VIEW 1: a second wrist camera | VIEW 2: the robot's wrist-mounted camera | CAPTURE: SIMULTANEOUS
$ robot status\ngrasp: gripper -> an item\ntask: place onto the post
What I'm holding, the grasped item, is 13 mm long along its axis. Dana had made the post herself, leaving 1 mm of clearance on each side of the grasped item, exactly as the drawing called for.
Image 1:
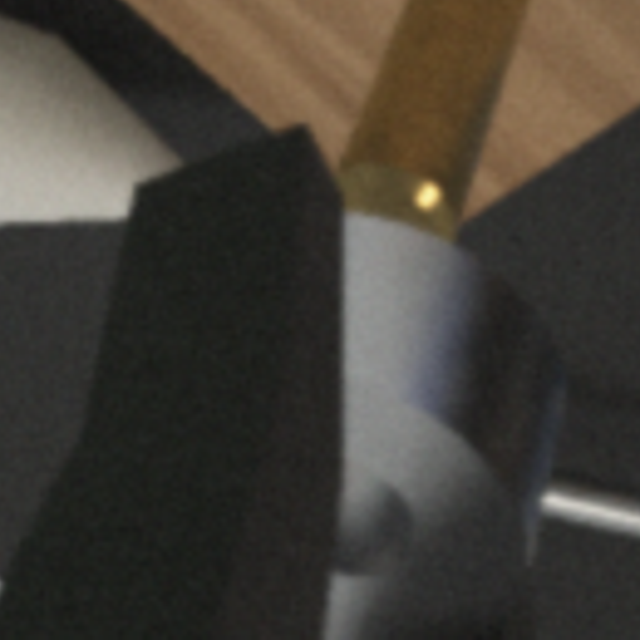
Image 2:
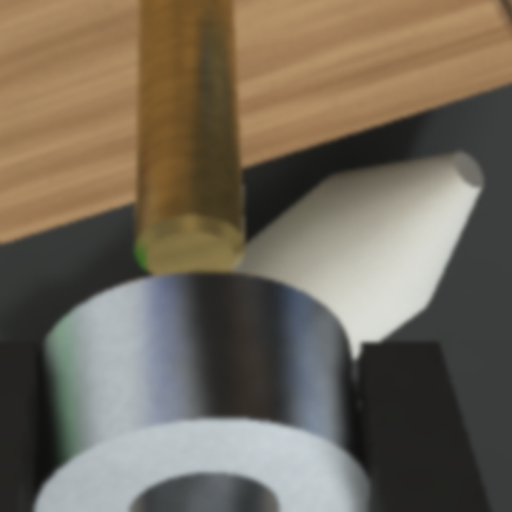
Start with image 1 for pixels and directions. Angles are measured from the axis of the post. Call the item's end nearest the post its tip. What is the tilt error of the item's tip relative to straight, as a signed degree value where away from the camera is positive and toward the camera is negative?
-2°

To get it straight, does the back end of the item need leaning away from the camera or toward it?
Toward the camera

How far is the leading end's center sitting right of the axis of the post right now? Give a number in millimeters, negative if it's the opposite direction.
2

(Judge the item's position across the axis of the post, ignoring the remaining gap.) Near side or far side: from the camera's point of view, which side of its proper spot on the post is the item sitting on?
Near side

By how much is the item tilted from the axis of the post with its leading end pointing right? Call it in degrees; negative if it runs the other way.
-1

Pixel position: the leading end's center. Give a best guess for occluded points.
[377, 351]

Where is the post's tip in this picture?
[386, 226]

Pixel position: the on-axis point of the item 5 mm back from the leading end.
[359, 409]

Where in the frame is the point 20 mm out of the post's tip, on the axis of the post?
[310, 437]

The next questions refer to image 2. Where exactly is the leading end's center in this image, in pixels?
[194, 363]

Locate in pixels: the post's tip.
[190, 259]

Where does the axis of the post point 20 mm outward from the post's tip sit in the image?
[193, 464]

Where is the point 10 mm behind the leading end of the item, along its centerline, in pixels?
[201, 474]

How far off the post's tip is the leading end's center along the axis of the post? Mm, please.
12 mm

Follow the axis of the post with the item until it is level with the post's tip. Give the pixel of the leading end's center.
[192, 240]

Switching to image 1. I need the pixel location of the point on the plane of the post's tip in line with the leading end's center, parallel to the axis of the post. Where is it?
[420, 224]
